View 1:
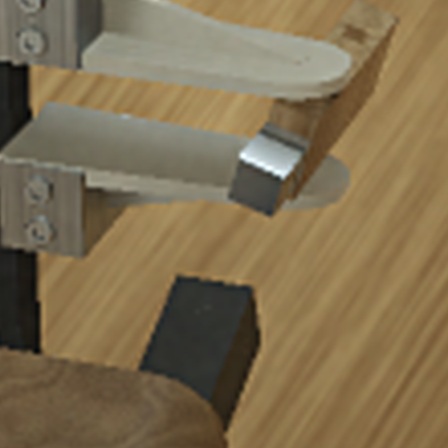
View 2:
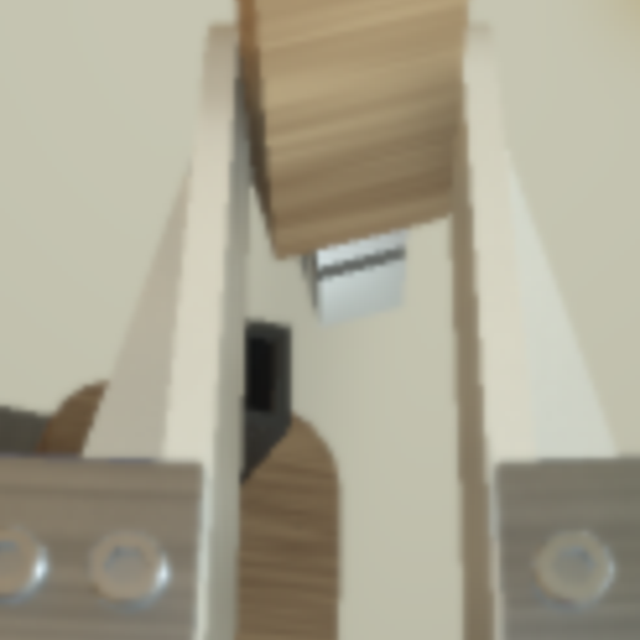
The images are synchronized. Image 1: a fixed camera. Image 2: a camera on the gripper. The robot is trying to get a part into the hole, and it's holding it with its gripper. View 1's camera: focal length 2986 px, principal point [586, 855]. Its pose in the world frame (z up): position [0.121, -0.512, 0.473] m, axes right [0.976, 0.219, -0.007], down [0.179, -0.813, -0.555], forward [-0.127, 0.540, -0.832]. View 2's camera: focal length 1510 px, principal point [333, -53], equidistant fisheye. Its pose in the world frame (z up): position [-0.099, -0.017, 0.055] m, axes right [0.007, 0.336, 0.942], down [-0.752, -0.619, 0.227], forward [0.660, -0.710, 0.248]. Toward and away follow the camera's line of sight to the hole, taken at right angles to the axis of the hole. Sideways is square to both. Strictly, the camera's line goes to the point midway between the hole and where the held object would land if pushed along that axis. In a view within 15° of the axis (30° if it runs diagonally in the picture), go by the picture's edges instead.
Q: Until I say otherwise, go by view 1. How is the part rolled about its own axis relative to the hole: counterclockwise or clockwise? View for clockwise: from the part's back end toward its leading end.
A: counterclockwise
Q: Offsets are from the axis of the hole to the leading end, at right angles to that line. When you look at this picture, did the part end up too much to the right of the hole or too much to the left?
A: left
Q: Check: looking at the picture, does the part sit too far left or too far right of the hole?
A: Too far left
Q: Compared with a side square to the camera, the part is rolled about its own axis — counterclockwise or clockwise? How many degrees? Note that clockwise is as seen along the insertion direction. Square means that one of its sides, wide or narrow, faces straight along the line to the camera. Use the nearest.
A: Hard to tell from this view: probably between 24.0° clockwise and 5.0° counterclockwise. I'd look again from closer, or from another side.
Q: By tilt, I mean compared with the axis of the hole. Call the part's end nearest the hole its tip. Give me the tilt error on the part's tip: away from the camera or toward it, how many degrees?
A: Toward the camera, 18.7°
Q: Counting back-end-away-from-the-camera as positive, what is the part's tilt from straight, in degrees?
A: 18.7 degrees
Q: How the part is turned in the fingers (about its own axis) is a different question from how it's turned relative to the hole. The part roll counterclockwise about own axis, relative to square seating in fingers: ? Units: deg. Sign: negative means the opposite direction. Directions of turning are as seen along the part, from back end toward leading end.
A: 16.2
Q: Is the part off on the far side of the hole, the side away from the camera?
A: No
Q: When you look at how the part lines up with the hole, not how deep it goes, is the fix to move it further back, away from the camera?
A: Yes
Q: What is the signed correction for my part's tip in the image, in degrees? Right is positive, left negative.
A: 7.5°
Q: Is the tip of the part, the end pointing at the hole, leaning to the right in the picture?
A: No
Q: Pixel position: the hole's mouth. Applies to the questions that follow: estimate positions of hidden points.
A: [219, 309]
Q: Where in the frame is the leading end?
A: [255, 188]
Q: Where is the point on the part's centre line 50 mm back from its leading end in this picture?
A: [336, 83]
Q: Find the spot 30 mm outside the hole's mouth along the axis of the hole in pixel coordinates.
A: [267, 188]
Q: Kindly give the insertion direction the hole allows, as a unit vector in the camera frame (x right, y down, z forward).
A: [-0.22, 0.81, -0.54]
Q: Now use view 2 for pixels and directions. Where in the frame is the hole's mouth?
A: [235, 368]
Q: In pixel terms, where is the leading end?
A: [349, 283]
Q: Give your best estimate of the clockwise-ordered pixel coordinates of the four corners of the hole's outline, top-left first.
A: [198, 326], [274, 339], [272, 410], [194, 398]
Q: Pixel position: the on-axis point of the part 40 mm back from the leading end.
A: [349, 48]
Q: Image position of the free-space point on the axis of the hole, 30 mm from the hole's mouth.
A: [320, 249]
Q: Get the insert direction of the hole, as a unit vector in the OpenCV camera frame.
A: [-0.34, 0.62, 0.71]
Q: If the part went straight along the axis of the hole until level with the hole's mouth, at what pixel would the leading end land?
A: [277, 376]
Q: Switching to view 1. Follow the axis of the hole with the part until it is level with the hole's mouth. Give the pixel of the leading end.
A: [215, 287]
